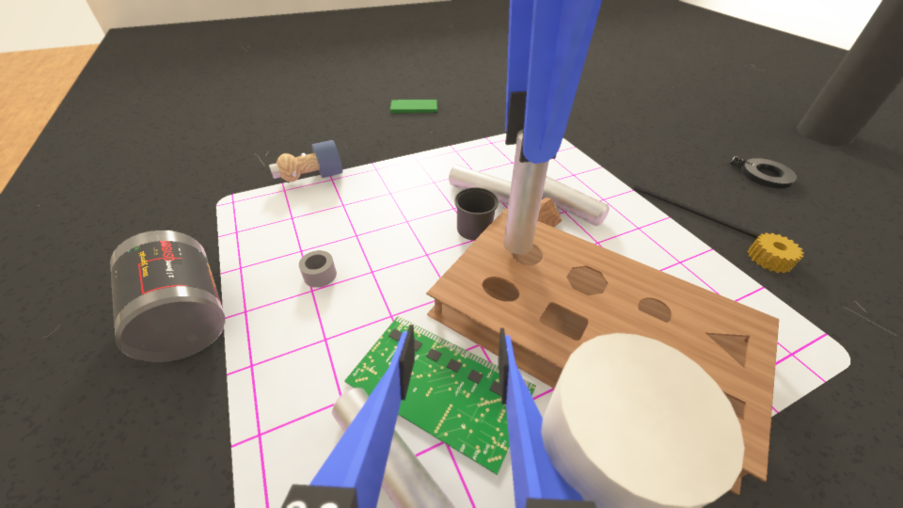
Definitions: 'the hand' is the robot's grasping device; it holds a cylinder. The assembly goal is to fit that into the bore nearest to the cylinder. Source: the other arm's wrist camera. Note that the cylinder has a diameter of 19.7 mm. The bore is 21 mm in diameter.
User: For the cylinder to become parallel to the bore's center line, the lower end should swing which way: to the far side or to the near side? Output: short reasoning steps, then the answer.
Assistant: If it were straight, the cylinder would be seen about 47° from end-on
It's seen about 51° from end-on
Its back end leans 51 - 47 = 4° to the far side, so its lower end points to the near side
=> far side
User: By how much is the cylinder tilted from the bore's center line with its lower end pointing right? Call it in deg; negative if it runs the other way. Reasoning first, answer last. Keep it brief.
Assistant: Lower end at (517, 247)
50 mm back along its center line: (527, 183)
If it were straight, that would be at (528, 186)
The difference has a component of 1.8 px left
At about 1.7 px/mm, that's 1.8 / 1.7 = 1.1 mm
Its back end leans asin(1.1 / 50) = 1° that way, so its lower end points right
=> 1
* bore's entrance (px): (527, 253)
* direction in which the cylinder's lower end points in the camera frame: [-0.01, 0.76, 0.65]
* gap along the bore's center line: 5.3 mm
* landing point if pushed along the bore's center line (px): (516, 252)
